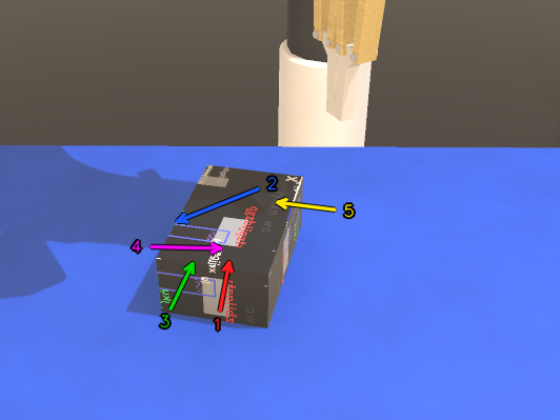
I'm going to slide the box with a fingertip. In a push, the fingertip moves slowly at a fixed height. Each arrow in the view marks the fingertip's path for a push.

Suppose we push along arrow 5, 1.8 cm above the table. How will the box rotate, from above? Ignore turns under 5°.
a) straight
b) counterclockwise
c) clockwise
b
